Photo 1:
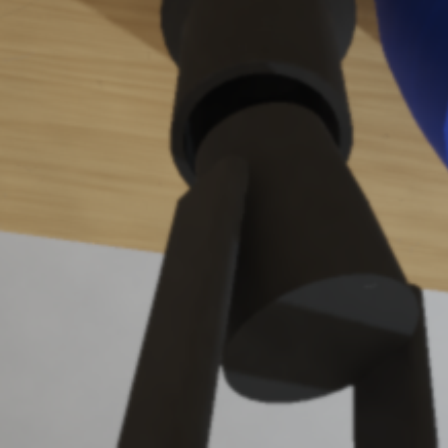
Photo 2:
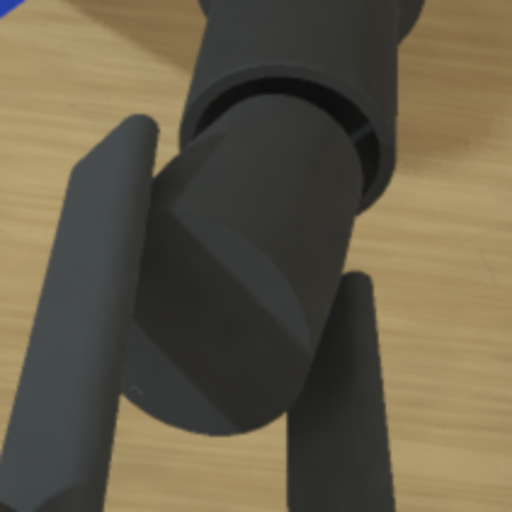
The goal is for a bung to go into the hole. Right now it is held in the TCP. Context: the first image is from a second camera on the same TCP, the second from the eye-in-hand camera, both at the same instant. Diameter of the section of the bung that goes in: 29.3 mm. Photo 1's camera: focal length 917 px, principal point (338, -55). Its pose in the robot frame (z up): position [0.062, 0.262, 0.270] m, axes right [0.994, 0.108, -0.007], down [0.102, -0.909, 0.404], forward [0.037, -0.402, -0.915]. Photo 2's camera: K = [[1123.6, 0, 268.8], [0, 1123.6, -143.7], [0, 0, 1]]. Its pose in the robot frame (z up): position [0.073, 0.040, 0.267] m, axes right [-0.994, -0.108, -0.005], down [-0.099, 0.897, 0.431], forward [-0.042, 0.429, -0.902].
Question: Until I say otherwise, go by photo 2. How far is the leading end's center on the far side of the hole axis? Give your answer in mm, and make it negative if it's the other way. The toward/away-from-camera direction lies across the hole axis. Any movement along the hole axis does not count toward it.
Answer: 0.0
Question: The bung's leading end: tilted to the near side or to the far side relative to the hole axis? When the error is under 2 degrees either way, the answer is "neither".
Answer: far side
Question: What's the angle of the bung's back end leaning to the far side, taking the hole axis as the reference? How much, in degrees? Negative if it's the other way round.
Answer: -11
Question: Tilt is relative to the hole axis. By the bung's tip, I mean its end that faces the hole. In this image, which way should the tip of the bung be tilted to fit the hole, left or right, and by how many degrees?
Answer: Left, 13 degrees
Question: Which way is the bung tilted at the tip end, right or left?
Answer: Right
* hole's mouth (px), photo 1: (262, 141)
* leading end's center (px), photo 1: (262, 153)
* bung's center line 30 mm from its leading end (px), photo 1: (306, 290)
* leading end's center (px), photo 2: (283, 169)
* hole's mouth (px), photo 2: (286, 152)
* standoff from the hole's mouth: 3.9 mm
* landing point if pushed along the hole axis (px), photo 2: (286, 152)
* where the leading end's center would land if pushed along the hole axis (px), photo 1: (262, 141)
